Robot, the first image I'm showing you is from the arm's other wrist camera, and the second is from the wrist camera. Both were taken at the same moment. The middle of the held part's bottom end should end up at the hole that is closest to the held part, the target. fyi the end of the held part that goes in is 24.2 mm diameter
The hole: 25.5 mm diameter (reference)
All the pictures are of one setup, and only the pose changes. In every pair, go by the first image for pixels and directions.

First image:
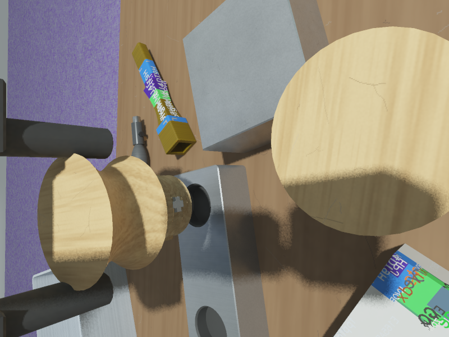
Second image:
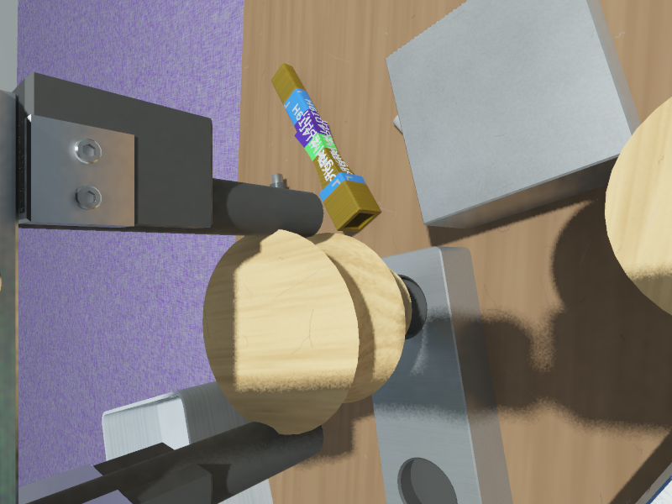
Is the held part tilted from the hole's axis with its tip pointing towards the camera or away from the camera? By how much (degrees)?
10 deg away
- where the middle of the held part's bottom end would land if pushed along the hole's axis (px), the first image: (196, 201)

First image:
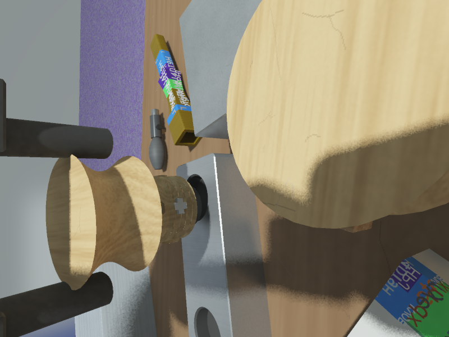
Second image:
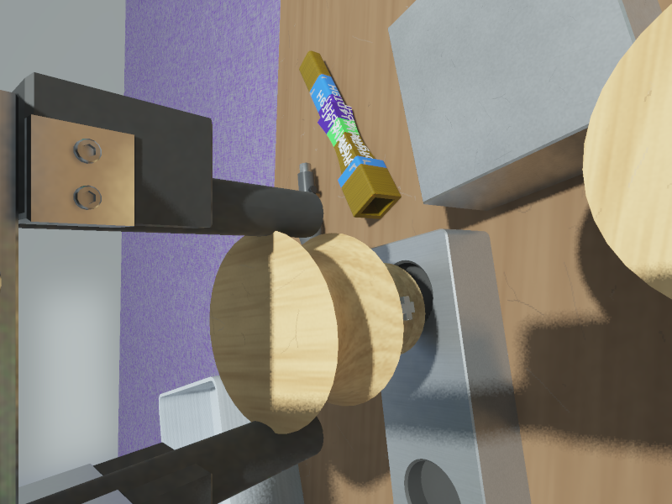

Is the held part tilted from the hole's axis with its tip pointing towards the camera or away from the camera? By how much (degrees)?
11 deg away
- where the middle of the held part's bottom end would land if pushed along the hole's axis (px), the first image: (194, 204)

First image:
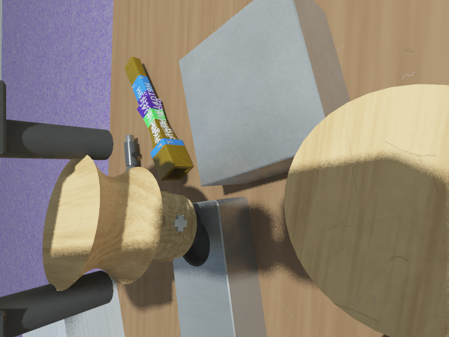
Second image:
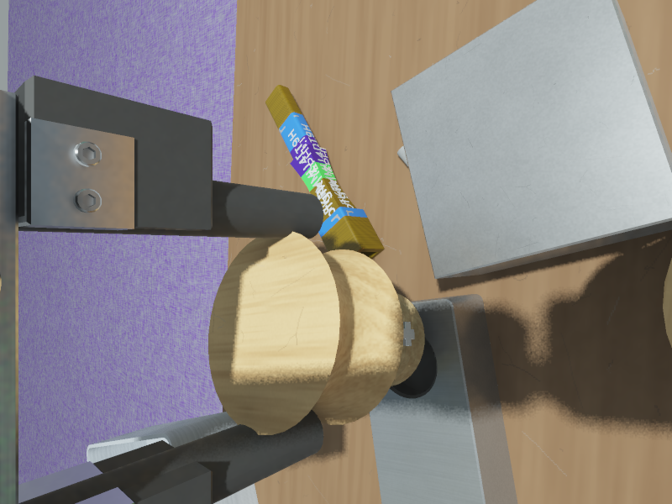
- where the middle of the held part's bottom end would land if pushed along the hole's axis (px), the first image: (190, 226)

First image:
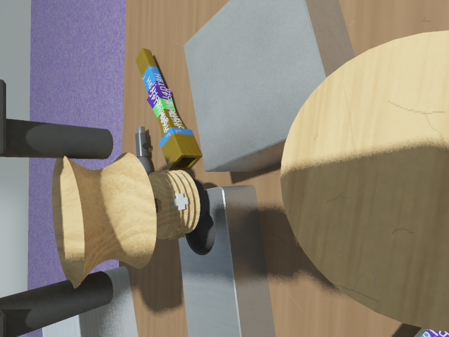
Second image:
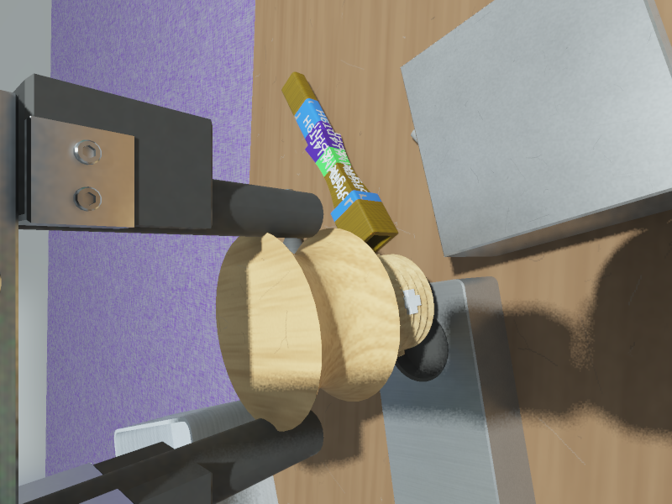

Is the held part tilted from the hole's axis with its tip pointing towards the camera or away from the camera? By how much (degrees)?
4 deg towards
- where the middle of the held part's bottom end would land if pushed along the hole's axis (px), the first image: (197, 199)

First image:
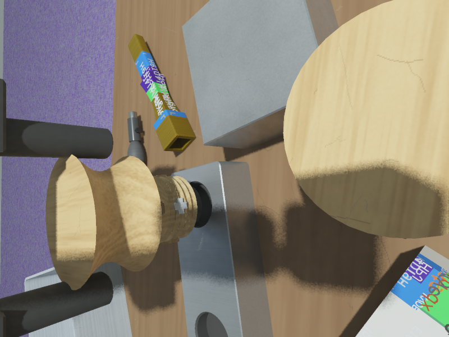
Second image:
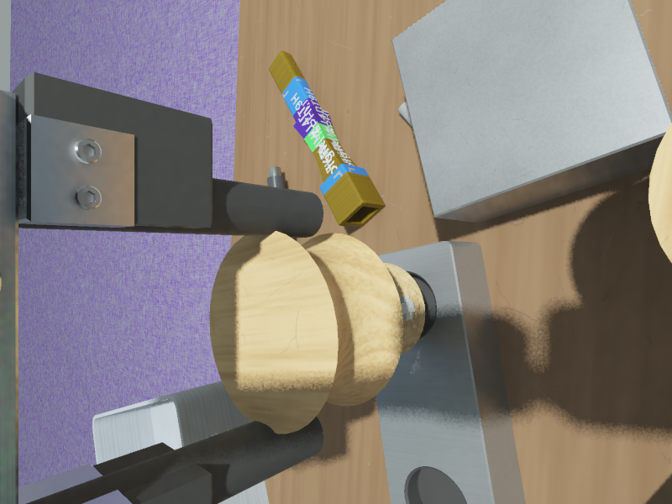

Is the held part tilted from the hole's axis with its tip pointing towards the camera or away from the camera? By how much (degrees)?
0 deg
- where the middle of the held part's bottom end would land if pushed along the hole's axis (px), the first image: (195, 204)
